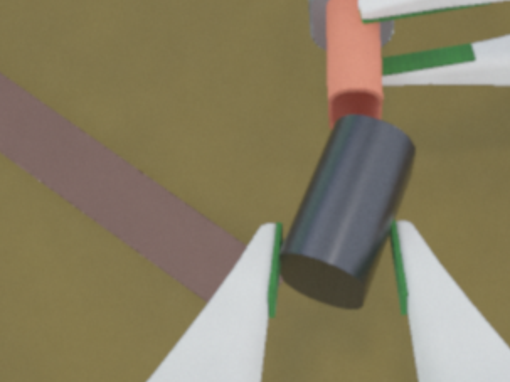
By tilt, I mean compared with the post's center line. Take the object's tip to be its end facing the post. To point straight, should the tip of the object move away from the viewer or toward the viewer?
toward
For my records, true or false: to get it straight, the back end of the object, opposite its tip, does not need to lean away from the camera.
False
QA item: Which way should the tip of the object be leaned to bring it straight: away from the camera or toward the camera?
The tip should be leaned 1.8° toward the camera.
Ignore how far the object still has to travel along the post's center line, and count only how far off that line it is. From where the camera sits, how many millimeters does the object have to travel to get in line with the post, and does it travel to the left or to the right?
3.6 mm, to the left
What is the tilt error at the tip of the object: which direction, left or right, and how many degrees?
Right, 21.3°
